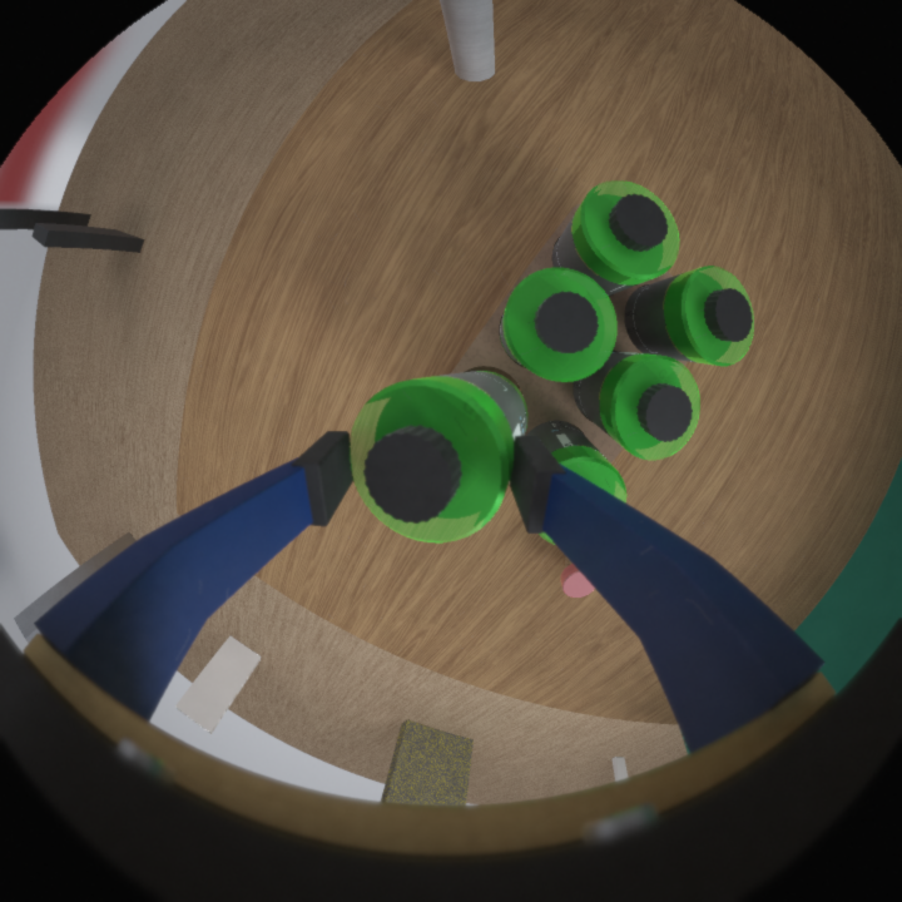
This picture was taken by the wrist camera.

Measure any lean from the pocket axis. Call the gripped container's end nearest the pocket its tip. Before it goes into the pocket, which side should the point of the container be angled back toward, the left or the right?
It should be angled back toward the left.

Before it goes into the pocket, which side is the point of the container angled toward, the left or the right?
It's angled toward the right.

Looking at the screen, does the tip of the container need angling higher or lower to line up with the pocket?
Higher

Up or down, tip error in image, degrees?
Down 3°

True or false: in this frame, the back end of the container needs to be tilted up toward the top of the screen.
False
